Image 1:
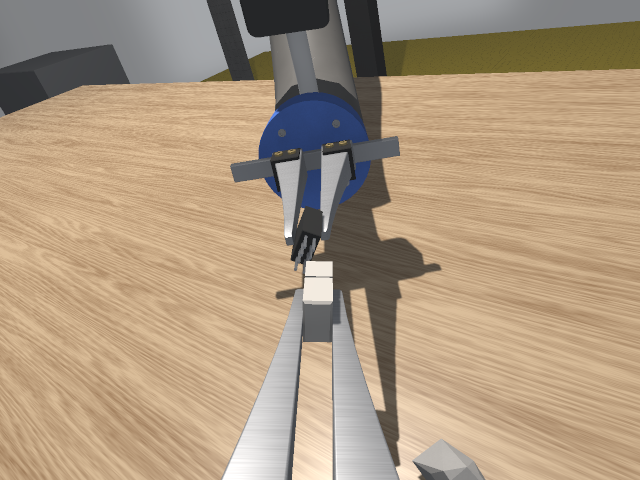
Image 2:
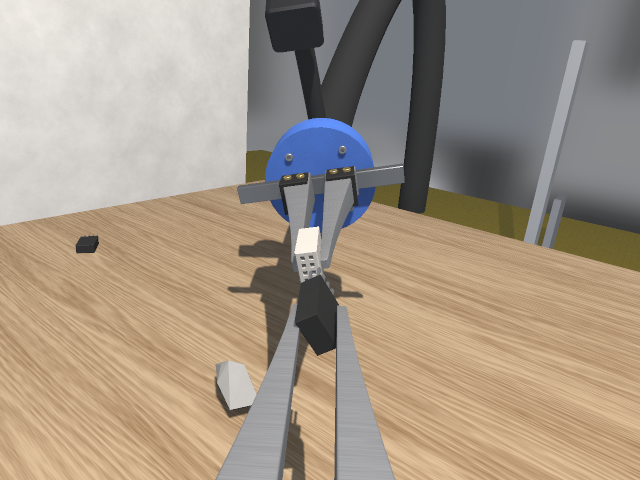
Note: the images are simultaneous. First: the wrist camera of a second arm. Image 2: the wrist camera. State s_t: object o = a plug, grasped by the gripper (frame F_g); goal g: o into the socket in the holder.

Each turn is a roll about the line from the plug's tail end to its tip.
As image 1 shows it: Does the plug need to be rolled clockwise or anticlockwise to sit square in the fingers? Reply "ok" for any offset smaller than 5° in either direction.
Anticlockwise
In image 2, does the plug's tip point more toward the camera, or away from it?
Away
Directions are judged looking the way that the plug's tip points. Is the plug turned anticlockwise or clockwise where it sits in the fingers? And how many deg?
30.2° anticlockwise
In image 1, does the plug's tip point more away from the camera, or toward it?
Toward
